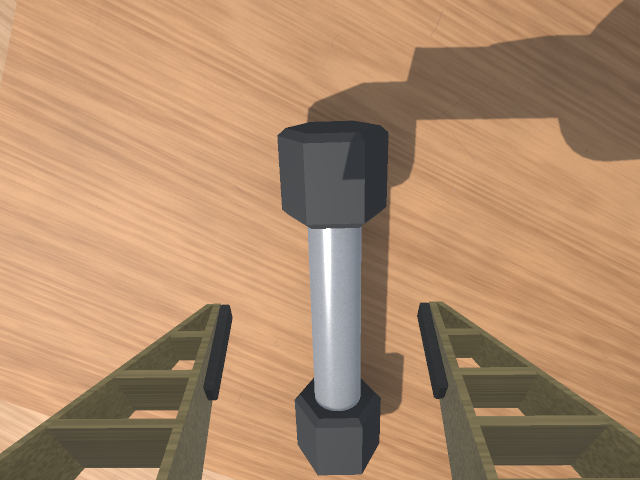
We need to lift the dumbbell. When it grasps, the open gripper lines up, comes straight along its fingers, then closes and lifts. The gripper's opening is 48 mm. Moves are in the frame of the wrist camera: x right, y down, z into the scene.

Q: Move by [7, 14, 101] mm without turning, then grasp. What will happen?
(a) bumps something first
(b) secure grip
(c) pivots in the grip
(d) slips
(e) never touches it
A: b

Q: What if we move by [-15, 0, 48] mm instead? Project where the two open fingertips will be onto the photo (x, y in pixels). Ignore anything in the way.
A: [217, 289] and [348, 288]

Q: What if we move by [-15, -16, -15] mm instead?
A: [151, 249] and [367, 246]
